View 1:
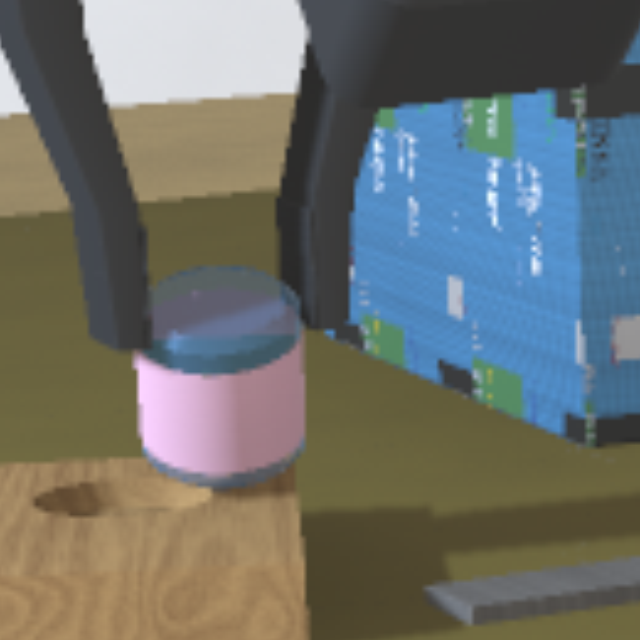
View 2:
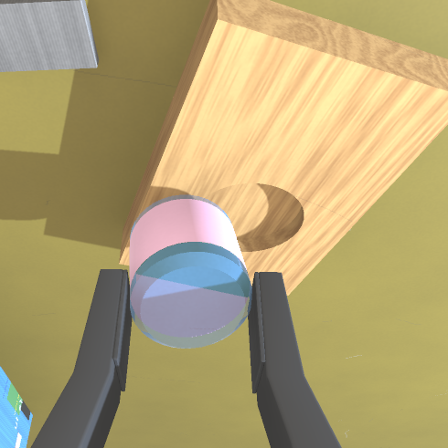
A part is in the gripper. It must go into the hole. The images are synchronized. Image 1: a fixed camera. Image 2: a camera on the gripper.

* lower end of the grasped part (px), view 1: [224, 451]
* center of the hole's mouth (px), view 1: [122, 497]
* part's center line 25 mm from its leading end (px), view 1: [216, 312]
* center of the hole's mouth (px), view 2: [248, 220]
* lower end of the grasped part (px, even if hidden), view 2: [181, 236]
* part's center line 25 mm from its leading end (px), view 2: [192, 302]
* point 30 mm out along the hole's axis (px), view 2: [255, 329]
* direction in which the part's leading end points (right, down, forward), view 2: [-0.11, -0.49, 0.87]
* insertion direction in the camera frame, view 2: [0.01, -0.76, 0.64]
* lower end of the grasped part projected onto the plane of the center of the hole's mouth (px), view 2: [182, 218]
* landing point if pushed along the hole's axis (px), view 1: [226, 486]

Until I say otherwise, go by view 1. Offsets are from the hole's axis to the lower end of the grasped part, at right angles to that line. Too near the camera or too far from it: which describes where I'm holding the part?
Too far from it.

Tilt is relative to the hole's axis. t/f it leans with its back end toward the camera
true

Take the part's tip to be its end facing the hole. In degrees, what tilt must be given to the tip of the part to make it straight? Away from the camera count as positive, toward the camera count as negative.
-22°

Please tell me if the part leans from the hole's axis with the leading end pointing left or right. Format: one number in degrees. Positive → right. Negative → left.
1

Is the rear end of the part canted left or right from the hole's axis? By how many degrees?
left, 1°

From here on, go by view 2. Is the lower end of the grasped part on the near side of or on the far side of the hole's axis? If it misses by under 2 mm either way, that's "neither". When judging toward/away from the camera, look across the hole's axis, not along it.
neither
